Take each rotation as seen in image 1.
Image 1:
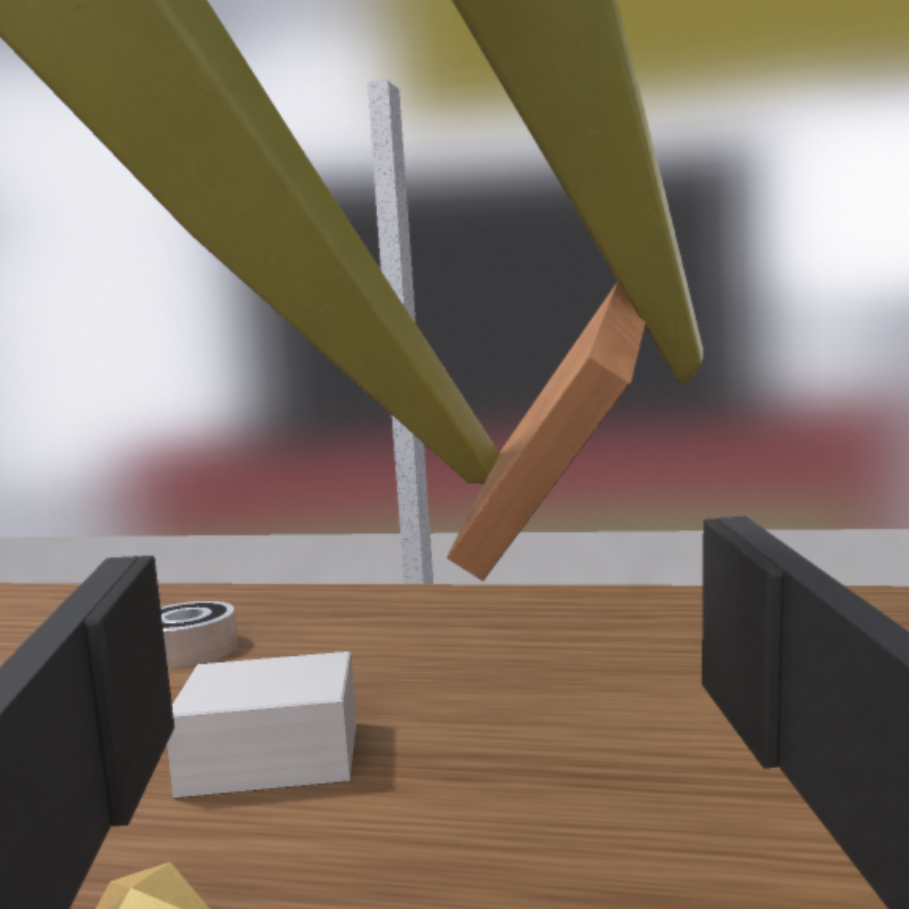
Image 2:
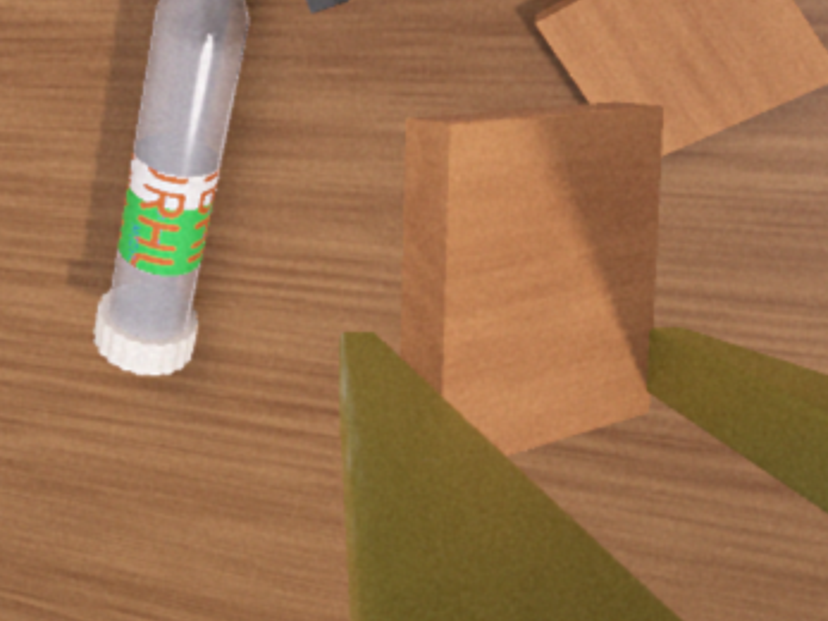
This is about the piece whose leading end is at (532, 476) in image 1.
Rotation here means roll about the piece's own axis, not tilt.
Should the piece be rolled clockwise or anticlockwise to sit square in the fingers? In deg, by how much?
Clockwise, 26°
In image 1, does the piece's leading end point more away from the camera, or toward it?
Toward
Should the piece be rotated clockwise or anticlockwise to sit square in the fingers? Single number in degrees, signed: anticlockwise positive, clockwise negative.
-26
